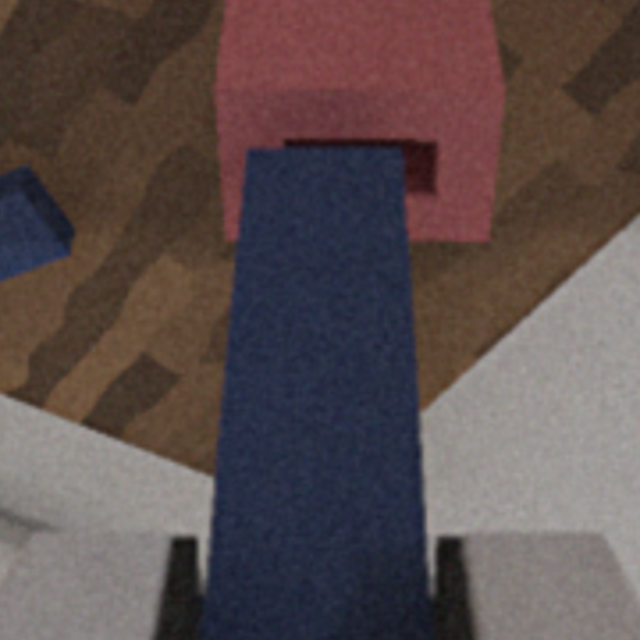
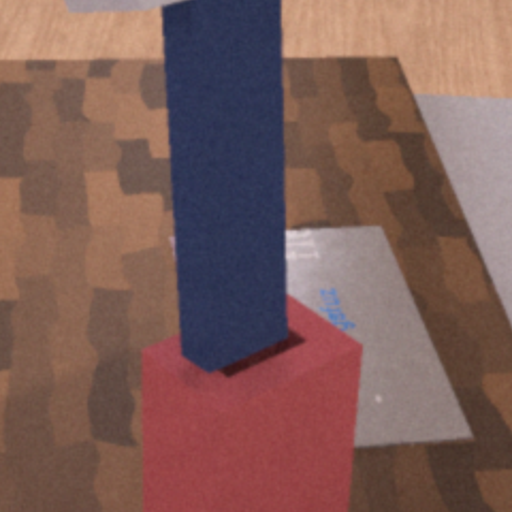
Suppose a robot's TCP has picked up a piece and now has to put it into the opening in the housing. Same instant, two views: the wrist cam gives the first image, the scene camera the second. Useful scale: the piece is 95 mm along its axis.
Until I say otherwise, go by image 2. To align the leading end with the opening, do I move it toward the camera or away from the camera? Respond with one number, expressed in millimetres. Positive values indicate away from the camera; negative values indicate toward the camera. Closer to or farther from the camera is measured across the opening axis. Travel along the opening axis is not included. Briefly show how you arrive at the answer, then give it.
Image 2: leading end at (235, 346), opening at (253, 347)
Image 1: leading end at (324, 175), opening at (358, 168)
Let g be the gap along the axis, d the offset away from image 2's camera, and s the offset to the right in image 2
s ≈ -2.8 mm
In image 2 it looks 0.0 mm out along the axis: 0.81 g + 0.58 d = 0.0
In image 1 it looks 0.7 mm out along the axis: 0.62 g - 0.58 d + 0.53 s = 0.7
Solving: g = 1.5 mm, d = -2.1 mm
=> +2.1
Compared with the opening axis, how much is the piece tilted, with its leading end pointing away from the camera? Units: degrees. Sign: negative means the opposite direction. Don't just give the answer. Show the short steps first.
If it were straight, the piece would be seen about 54° from end-on
It's seen about 59° from end-on
Its back end leans 59 - 54 = 5° away from the camera, so its leading end points toward the camera
=> -5
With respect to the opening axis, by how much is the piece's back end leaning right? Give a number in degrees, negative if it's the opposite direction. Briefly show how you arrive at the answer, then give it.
Leading end at (235, 346)
50 mm back along its center line: (223, 40)
If it were straight, that would be at (245, 50)
The difference has a component of 22.7 px left
At about 7.23 px/mm, that's 22.7 / 7.23 = 3.1 mm
Its back end leans asin(3.1 / 50) = 4° that way, so its leading end points right
=> -4
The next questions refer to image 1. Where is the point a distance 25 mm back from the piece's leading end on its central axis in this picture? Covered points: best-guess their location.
(321, 329)
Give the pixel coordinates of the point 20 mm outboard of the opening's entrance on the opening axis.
(361, 300)
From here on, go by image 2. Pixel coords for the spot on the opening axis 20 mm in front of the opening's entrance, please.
(257, 238)
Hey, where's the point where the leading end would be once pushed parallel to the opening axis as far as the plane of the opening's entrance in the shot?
(234, 354)
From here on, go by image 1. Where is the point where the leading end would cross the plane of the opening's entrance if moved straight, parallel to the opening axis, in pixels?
(324, 166)
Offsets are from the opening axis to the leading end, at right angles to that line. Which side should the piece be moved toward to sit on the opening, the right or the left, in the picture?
right
